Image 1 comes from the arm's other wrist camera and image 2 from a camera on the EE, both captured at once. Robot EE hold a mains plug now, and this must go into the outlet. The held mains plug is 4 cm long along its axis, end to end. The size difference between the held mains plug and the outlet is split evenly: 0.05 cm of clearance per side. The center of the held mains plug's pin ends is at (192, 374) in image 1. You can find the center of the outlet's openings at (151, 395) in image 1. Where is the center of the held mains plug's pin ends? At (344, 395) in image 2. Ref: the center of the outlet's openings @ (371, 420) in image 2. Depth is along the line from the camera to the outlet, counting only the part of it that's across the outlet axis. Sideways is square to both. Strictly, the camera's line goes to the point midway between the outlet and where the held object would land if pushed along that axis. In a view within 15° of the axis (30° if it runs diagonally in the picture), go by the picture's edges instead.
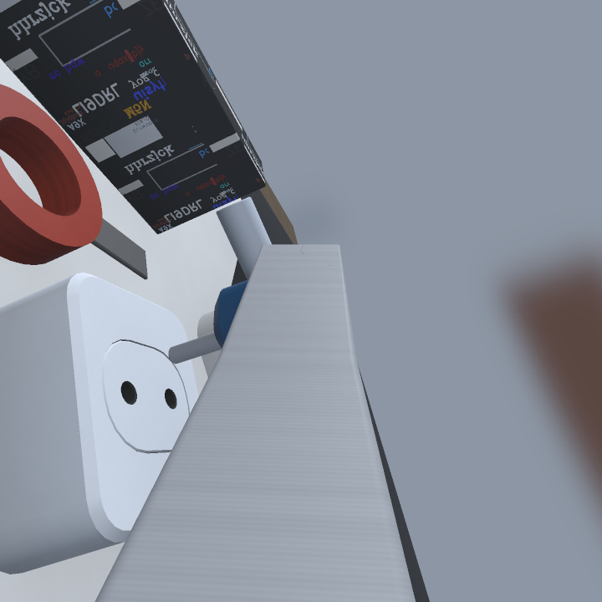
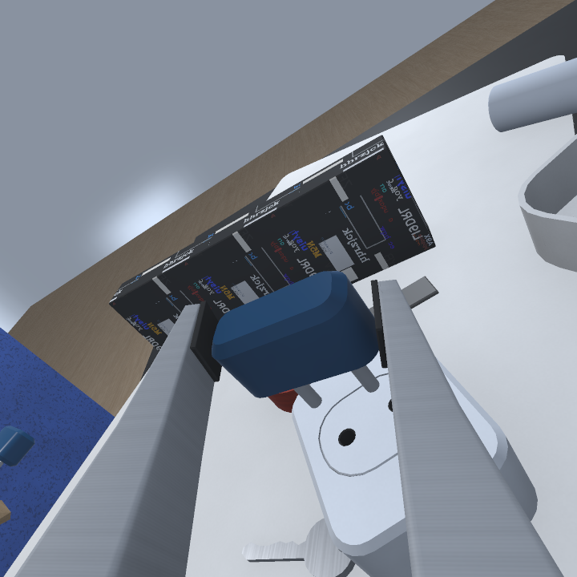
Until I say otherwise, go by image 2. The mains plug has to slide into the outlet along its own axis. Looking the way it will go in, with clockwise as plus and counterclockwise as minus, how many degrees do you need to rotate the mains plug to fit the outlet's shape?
-23°

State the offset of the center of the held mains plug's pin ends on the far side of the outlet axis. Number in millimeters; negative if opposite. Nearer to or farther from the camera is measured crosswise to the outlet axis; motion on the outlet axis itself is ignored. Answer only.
1

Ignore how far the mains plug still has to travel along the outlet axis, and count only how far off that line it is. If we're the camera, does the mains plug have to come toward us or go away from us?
toward us

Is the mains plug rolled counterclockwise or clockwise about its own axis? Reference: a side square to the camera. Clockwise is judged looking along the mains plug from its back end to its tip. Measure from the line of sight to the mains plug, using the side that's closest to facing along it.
clockwise

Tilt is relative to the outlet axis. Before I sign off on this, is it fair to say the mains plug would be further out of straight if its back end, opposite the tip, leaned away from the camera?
No

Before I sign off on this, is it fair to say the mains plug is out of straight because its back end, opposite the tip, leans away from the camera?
No

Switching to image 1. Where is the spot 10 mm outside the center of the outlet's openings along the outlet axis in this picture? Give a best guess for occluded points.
(183, 384)

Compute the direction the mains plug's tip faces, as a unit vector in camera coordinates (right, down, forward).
[-0.93, 0.31, 0.22]

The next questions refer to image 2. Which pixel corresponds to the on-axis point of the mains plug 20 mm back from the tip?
(310, 355)

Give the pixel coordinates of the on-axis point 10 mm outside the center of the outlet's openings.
(357, 401)

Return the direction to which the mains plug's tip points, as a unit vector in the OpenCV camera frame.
[0.54, 0.67, 0.51]

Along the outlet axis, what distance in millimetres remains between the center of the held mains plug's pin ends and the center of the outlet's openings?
14 mm

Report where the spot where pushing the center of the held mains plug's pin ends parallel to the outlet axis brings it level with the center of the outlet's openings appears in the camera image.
(365, 421)

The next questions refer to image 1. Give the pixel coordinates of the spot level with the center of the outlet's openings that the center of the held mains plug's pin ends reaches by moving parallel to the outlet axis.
(146, 392)
